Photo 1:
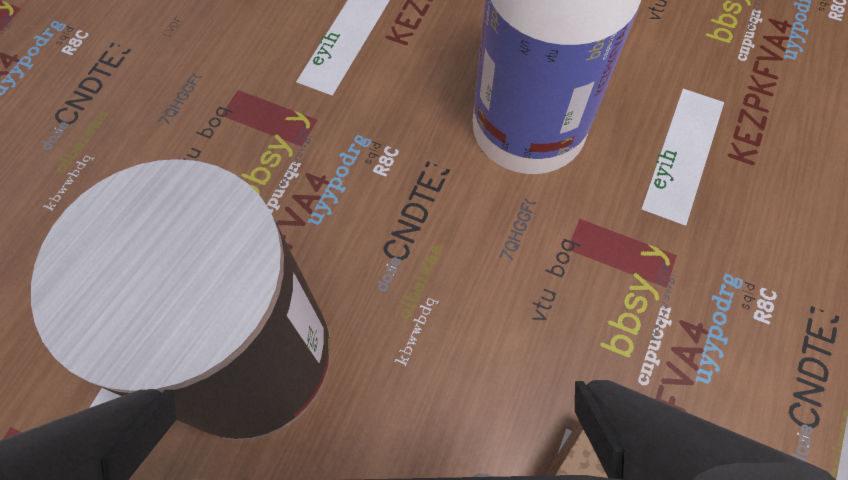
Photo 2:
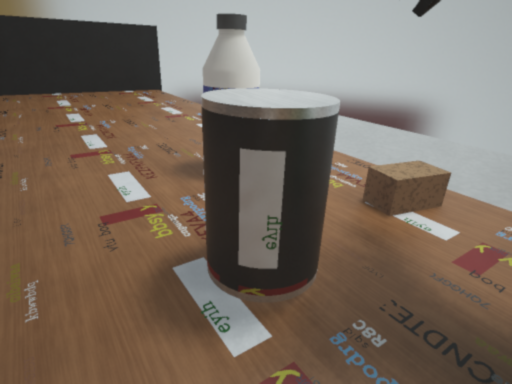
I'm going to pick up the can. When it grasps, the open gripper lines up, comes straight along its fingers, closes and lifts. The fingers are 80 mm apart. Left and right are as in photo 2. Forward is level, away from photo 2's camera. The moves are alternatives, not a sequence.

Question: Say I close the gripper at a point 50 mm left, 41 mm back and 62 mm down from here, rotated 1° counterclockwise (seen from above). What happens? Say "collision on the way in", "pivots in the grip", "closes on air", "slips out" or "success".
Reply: slips out

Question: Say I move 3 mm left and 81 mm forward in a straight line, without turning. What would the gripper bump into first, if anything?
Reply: Nothing

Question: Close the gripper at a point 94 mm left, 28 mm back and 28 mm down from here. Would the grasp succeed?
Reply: No.

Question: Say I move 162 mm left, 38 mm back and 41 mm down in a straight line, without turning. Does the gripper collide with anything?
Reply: No

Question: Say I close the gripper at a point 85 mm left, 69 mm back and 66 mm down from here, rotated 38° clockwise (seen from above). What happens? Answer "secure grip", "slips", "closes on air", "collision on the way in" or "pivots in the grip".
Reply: collision on the way in

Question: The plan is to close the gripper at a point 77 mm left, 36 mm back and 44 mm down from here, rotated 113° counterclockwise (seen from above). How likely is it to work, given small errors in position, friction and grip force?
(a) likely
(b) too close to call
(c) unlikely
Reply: c
